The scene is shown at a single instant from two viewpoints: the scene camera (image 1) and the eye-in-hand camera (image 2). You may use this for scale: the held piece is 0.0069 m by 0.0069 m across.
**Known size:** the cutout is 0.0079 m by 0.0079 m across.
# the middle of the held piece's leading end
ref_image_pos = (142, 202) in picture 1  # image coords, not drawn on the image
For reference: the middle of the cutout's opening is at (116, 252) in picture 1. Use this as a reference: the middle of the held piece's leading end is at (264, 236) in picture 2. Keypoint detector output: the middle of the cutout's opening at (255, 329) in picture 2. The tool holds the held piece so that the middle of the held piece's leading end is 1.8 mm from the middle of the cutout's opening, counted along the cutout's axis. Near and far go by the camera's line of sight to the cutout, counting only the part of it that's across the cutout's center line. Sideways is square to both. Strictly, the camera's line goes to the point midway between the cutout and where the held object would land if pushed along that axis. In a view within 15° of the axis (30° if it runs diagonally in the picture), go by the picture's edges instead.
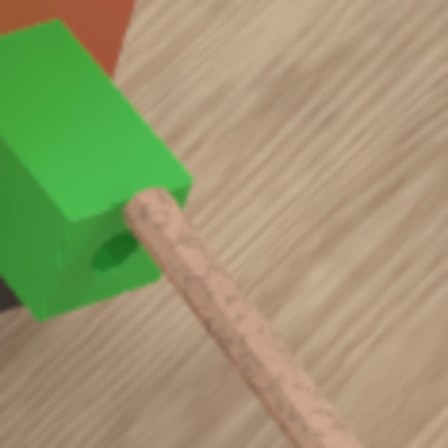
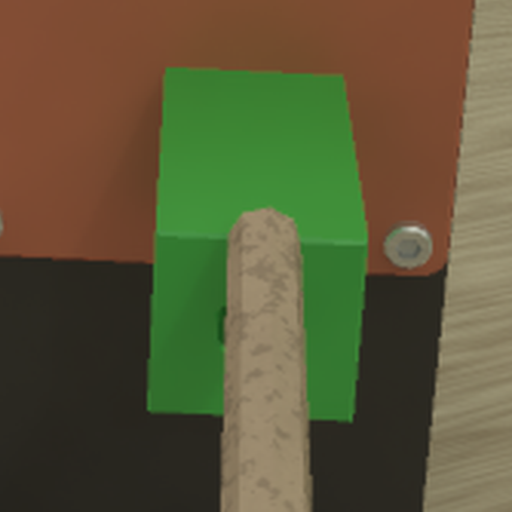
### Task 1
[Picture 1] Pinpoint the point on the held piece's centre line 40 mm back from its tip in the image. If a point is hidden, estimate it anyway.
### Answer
(294, 403)
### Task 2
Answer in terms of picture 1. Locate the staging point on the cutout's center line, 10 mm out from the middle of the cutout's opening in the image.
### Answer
(153, 298)
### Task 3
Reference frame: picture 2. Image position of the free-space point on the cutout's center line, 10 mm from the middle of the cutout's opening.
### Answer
(258, 390)
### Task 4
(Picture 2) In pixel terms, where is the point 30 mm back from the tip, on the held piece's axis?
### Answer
(266, 437)
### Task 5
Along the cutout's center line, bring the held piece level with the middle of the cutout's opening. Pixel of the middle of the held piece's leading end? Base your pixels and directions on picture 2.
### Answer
(264, 226)
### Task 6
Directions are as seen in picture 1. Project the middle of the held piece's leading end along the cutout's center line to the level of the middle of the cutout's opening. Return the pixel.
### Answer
(135, 194)
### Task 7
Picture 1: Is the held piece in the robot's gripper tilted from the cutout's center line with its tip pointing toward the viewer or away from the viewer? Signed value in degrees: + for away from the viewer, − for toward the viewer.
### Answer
-1
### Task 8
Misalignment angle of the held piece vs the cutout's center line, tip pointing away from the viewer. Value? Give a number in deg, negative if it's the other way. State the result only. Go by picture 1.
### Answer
-1
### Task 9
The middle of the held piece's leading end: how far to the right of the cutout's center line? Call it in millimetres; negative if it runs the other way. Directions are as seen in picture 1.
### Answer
7
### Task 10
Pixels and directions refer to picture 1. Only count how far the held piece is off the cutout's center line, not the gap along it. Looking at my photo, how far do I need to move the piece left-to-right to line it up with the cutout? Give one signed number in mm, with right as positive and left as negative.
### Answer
-7 mm
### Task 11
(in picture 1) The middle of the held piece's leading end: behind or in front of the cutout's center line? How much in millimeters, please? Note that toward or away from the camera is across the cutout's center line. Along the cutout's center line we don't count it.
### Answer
in front, 10 mm
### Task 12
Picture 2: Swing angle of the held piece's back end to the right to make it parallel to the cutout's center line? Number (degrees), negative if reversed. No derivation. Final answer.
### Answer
1
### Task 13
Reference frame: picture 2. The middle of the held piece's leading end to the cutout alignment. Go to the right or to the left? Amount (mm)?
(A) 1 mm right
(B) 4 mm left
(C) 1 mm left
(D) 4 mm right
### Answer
C
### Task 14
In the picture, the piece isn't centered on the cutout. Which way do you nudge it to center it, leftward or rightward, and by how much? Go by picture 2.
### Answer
Leftward, 1 mm
